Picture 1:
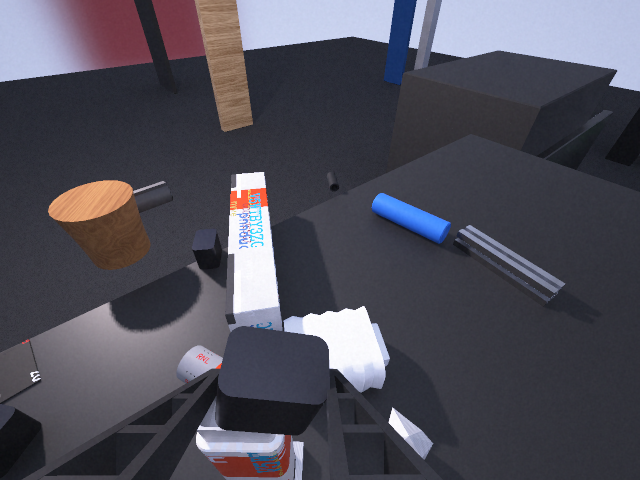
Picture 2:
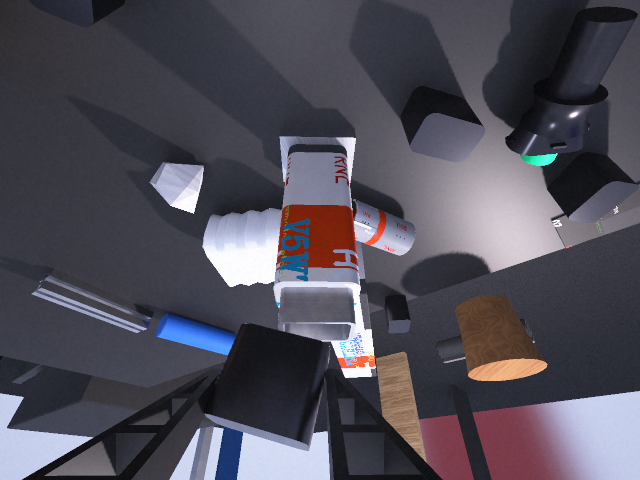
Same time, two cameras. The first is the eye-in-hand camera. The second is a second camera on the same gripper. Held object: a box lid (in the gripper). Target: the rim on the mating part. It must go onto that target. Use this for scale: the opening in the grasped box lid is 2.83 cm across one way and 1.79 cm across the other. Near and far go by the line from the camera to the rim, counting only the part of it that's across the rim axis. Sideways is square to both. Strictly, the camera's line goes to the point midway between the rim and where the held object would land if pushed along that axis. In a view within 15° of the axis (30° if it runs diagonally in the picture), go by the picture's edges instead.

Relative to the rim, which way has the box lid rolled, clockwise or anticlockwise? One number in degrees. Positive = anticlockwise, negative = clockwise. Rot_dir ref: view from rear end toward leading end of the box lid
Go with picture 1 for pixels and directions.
0.6
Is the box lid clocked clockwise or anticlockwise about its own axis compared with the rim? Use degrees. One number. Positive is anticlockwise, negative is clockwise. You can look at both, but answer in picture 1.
0.6
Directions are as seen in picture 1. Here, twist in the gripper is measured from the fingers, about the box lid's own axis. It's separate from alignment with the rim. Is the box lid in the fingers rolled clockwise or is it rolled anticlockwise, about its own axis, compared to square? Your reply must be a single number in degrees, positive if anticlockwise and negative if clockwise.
0.0
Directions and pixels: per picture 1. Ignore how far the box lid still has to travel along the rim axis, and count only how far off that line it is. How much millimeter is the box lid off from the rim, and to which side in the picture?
10 mm to the right
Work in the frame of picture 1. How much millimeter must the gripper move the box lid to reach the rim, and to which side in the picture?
10 mm to the left
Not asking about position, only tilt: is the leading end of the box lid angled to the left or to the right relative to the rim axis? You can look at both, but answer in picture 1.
Left
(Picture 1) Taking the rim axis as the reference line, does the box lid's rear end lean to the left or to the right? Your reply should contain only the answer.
Right
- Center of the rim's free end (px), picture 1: [236, 404]
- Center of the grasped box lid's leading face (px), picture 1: [265, 399]
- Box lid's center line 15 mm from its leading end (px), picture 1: [271, 381]
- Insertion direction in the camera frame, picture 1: [-0.01, 0.75, 0.66]
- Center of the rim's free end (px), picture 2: [316, 332]
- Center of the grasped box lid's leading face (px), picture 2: [286, 343]
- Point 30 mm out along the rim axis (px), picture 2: [316, 429]
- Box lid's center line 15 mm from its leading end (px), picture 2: [271, 387]
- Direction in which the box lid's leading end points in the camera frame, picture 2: [0.24, -0.74, 0.63]
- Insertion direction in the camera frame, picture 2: [0.00, -0.77, 0.64]
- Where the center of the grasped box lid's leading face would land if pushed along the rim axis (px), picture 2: [287, 332]
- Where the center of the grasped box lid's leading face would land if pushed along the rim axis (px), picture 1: [266, 403]
